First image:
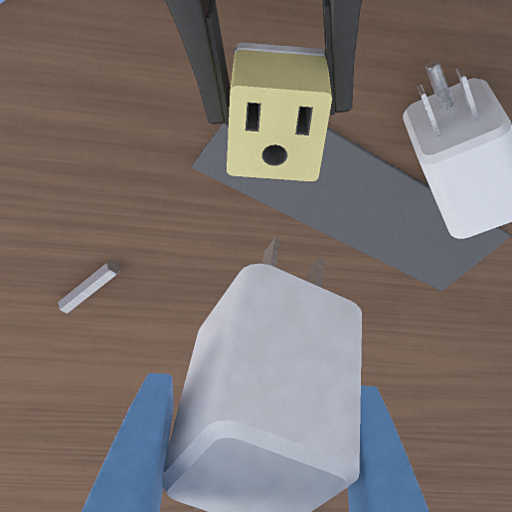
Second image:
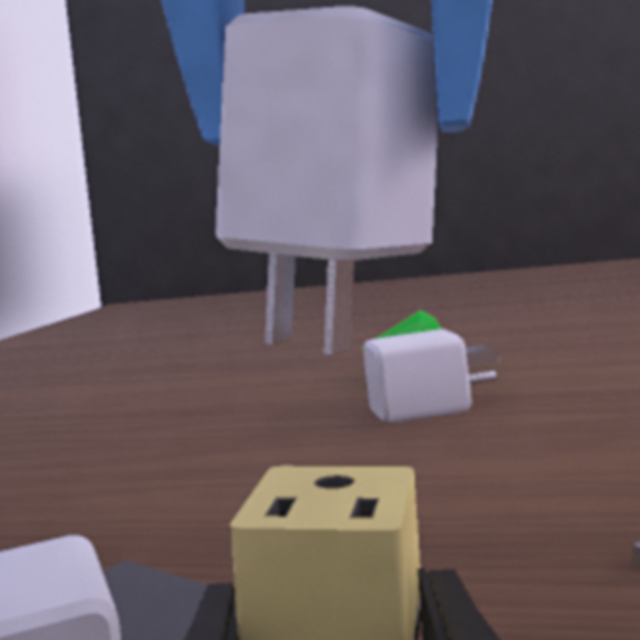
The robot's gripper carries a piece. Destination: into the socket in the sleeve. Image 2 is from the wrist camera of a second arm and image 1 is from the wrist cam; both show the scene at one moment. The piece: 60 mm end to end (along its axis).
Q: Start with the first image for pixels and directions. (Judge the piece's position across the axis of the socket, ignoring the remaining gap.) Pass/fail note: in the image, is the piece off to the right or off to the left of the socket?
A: Off to the right
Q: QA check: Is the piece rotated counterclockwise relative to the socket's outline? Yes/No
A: No
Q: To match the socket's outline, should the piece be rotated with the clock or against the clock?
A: against
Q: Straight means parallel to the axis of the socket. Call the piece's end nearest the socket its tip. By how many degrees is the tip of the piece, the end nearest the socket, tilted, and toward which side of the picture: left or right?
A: 6° to the right
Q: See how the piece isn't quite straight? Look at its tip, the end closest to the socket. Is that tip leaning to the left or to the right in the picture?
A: Right
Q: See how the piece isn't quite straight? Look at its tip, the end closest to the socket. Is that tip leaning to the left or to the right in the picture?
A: Right
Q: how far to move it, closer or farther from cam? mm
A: closer, 28 mm
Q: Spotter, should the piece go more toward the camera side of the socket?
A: Yes
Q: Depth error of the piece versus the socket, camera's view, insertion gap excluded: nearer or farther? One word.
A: farther
